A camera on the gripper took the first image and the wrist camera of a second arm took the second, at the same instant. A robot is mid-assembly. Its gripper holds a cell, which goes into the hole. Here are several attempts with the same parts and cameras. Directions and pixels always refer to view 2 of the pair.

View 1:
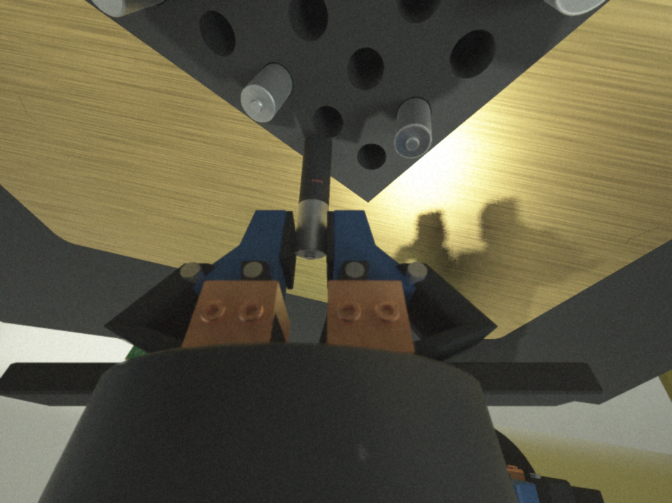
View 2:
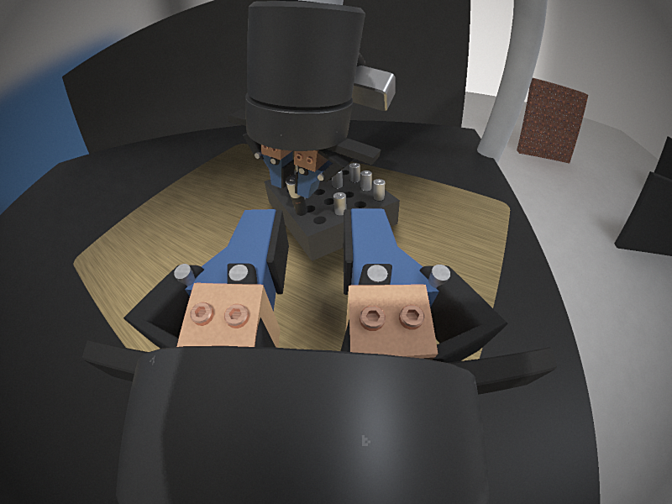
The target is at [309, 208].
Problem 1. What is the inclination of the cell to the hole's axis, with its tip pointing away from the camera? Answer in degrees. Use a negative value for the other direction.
21
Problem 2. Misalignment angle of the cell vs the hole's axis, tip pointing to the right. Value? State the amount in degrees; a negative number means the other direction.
4

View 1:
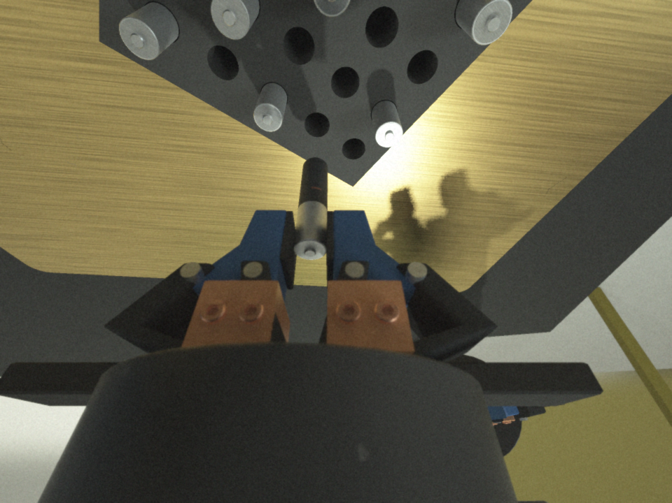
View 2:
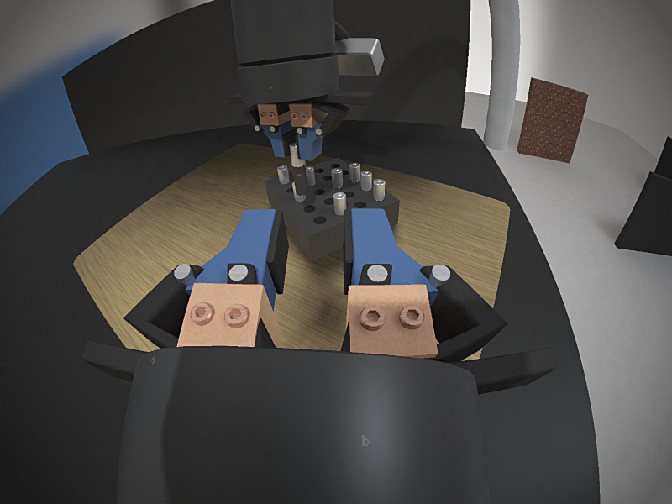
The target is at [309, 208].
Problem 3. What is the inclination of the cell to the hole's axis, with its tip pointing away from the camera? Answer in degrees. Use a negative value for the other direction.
-1
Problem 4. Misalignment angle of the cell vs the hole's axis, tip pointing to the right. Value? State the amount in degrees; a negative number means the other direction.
-1

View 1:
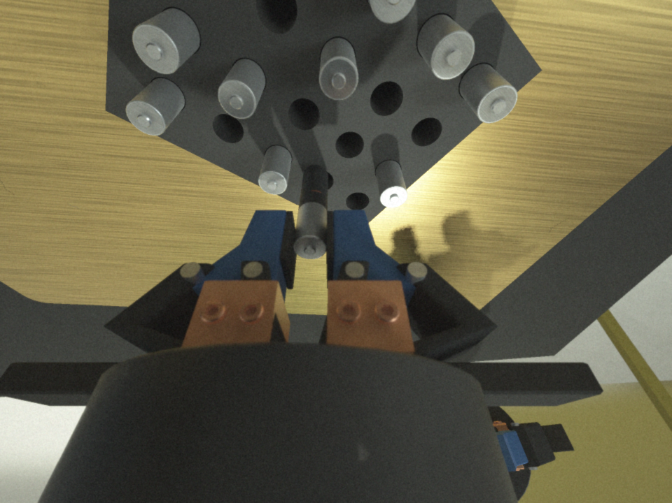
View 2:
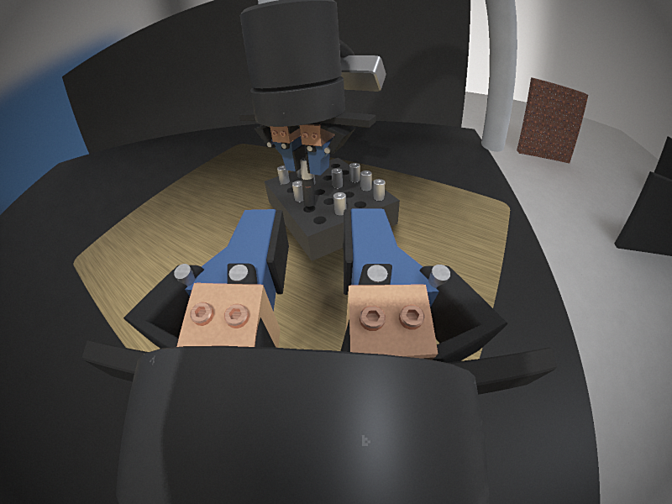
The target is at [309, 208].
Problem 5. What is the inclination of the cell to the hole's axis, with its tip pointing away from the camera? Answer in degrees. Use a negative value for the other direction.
-5
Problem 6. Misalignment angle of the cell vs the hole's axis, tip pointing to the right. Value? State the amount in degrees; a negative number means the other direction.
-3

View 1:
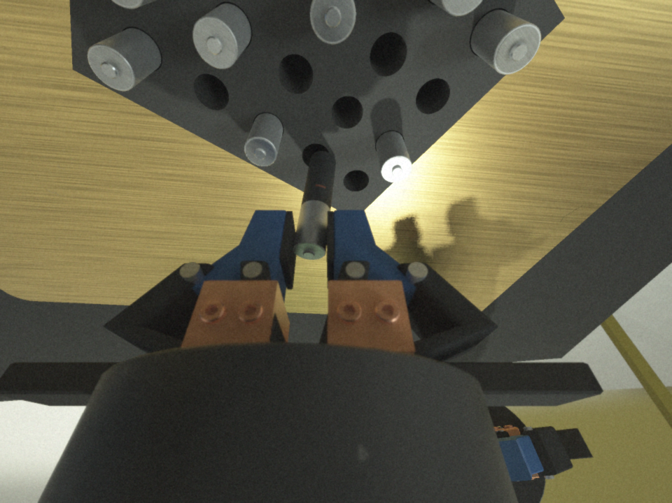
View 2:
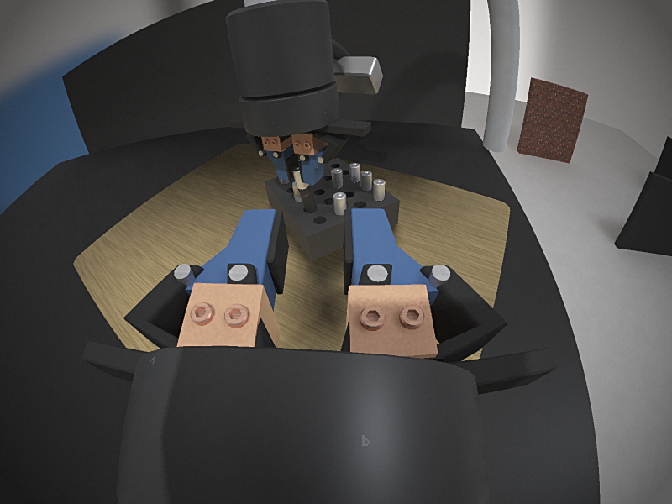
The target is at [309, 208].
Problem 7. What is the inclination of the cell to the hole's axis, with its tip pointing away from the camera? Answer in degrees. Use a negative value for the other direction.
3
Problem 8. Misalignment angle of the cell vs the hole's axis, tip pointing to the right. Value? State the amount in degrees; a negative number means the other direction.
8

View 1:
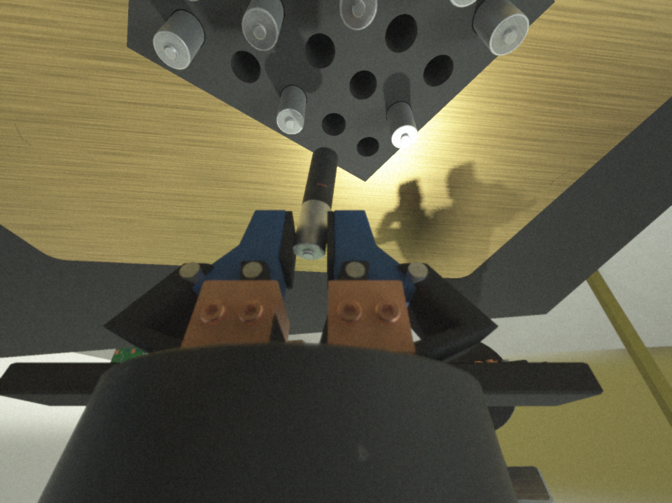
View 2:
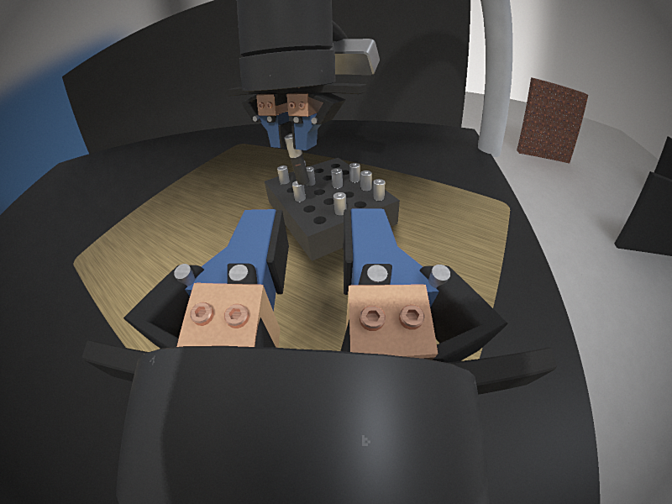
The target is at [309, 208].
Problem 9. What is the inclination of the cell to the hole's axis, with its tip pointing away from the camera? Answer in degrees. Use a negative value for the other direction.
-1
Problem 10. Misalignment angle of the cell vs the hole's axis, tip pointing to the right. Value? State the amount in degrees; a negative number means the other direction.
7
